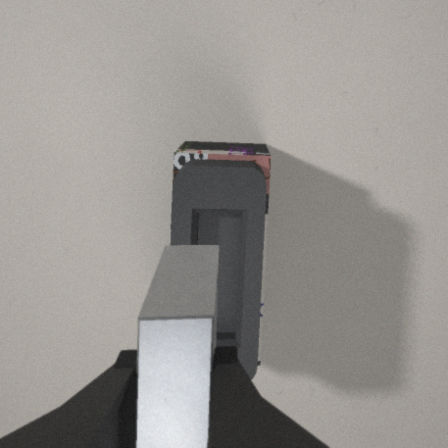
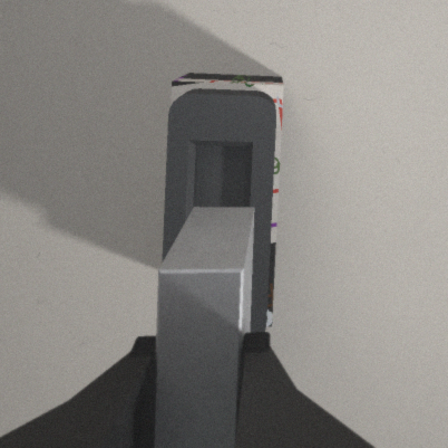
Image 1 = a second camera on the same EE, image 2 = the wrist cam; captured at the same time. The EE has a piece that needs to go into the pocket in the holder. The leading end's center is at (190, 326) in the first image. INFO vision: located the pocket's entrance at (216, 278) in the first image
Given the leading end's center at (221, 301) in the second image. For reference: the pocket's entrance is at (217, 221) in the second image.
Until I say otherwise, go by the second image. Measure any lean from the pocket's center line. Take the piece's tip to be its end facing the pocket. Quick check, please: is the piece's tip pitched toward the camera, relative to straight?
No
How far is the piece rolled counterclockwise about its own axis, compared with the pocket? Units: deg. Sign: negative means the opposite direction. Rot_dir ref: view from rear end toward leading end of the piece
1
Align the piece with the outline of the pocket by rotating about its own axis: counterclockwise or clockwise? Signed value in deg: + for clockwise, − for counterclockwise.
1
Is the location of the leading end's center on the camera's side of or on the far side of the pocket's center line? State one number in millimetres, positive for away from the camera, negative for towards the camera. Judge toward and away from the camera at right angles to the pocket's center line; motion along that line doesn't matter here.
3
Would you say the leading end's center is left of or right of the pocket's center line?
Right
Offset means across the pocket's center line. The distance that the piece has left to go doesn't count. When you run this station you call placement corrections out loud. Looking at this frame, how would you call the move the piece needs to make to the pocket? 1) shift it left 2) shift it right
1
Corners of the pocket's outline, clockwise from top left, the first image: (197, 214), (241, 214), (235, 342), (191, 343)
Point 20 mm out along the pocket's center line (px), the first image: (213, 303)
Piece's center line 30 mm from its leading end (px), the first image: (178, 400)
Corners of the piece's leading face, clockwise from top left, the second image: (196, 208), (252, 208), (246, 393), (189, 395)
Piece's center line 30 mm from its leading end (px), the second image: (203, 373)
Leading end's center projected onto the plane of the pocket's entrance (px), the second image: (233, 235)
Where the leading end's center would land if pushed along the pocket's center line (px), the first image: (202, 266)
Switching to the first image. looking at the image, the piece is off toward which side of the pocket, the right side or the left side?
the left side
